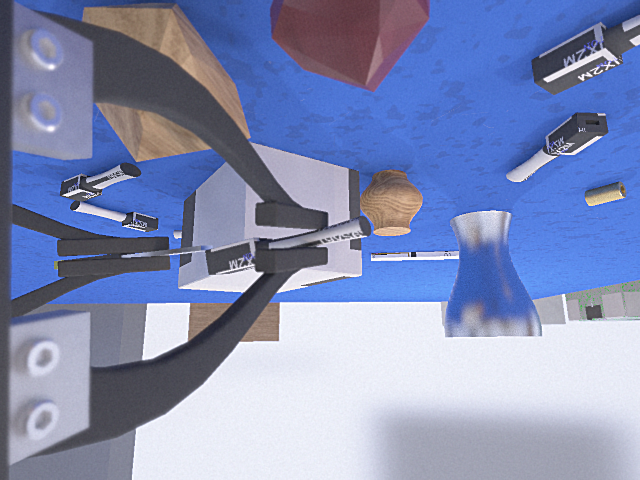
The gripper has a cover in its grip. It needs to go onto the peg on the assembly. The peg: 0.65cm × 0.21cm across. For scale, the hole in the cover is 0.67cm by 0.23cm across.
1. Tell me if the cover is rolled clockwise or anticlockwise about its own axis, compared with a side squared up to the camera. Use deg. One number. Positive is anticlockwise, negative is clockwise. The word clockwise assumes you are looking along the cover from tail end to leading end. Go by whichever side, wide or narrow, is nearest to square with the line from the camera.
-8

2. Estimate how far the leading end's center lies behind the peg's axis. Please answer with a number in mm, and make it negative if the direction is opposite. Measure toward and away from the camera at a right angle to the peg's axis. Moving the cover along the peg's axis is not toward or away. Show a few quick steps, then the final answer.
Leading end at [217, 262], peg at [207, 248]
Gap along the axis ≈ 4.5 mm
Pushed straight on, it lands at [210, 263]
Its miss has a component of 1.5 px away from the viewer
Scale that way ≈ 1.79 px/mm
Offset = 1.5 / 1.79 = 0.8 mm
Final answer: +0.8

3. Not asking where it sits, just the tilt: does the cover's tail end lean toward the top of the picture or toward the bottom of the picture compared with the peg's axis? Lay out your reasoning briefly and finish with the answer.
Leading end at [217, 262]
50 mm back along its center line: [325, 235]
If it were straight, that would be at [318, 253]
The difference has a component of 16.6 px toward the top of the picture
At about 2.76 px/mm, that's 16.6 / 2.76 = 6.0 mm
Its tail end leans asin(6.0 / 50) = 7° that way, so its leading end points toward the bottom of the picture
Final answer: Up

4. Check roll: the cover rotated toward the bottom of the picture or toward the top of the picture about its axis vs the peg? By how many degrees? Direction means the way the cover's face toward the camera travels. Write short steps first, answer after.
Across its leading end, its midline runs from [215, 250] to [219, 274]
Matched to the peg, that would run from [215, 250] to [219, 274]
So it's rolled about 0°
Final answer: 0°

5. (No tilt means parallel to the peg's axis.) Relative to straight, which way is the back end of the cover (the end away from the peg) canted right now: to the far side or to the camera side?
Far side
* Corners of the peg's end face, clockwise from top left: [200, 245], [212, 245], [212, 250], [201, 250]
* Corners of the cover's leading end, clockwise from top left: [204, 250], [226, 250], [230, 273], [208, 275]
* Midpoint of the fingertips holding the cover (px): [319, 238]
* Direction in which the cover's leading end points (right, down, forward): [-0.89, 0.22, 0.39]
